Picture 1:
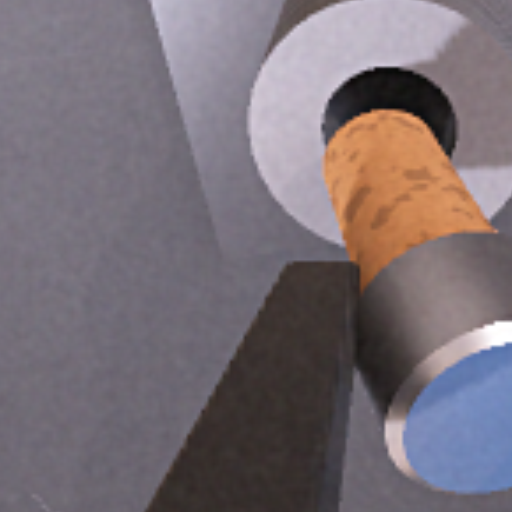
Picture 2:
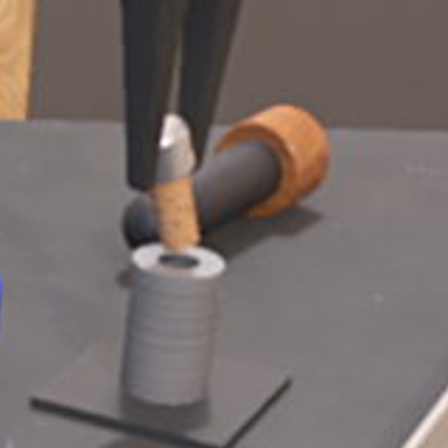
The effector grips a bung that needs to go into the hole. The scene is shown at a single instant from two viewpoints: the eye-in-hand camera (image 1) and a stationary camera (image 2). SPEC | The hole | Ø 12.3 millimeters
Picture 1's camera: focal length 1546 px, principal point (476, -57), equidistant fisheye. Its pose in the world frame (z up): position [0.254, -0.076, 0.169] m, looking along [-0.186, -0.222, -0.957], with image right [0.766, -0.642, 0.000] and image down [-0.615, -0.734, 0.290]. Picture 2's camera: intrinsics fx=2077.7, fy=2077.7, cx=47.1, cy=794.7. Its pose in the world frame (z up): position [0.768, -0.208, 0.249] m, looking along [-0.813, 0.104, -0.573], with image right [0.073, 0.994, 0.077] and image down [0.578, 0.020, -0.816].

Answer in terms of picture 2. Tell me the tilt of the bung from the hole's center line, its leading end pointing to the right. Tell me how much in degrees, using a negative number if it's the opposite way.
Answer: +17
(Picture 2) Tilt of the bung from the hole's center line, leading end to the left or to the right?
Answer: Right
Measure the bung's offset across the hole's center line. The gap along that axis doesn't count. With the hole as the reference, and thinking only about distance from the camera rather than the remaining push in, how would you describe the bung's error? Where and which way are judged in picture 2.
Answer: Further from the camera than the target
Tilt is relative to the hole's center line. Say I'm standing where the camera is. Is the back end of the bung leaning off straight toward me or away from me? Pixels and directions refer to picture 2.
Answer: Toward
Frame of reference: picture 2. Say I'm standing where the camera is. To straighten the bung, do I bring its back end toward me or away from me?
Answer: Away
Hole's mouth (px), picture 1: (389, 129)
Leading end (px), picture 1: (379, 159)
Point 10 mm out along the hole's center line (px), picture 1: (383, 177)
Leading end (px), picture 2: (180, 241)
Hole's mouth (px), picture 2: (178, 260)
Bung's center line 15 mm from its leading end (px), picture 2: (169, 193)
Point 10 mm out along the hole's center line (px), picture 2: (182, 226)
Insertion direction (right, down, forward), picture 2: [-0.08, 0.82, 0.57]
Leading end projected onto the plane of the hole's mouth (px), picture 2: (178, 259)
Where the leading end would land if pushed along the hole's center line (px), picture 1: (382, 135)
